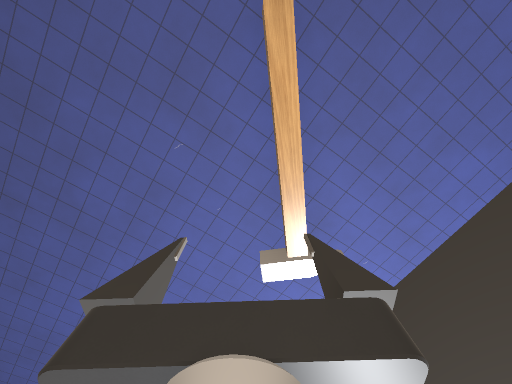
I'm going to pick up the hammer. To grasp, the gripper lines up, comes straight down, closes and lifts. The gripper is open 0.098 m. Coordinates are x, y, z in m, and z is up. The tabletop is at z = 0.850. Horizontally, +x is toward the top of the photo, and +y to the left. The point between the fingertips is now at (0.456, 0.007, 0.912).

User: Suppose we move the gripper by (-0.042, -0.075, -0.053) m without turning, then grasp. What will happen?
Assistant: It's held firmly, and lifts cleanly.

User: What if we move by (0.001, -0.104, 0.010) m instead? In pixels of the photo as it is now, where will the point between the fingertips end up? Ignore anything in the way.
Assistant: (375, 242)

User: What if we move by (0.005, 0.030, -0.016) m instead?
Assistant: (212, 223)
